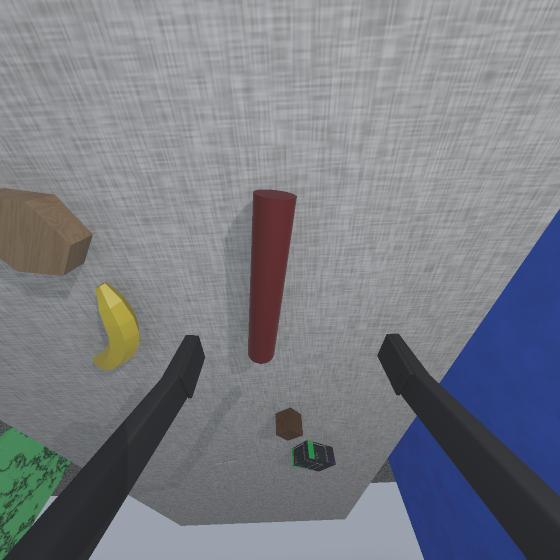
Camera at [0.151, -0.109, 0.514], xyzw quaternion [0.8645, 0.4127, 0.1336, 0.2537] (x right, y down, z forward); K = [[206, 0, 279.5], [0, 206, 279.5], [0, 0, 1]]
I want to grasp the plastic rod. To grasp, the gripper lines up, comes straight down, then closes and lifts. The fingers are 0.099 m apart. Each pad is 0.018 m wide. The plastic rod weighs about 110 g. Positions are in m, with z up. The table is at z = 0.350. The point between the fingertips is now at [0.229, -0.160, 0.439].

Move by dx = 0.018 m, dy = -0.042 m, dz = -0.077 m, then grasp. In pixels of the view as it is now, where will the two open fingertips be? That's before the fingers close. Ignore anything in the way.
[211, 308] and [314, 308]

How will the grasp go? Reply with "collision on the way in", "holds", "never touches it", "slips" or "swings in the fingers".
holds

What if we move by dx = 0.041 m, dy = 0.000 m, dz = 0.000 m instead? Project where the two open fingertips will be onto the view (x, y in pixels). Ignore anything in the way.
[253, 379] and [407, 377]

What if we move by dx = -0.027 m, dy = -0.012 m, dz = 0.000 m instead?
[144, 329] and [337, 328]

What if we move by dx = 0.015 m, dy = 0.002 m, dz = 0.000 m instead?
[225, 357] and [395, 355]

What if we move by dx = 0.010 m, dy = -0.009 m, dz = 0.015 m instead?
[197, 387] and [384, 384]
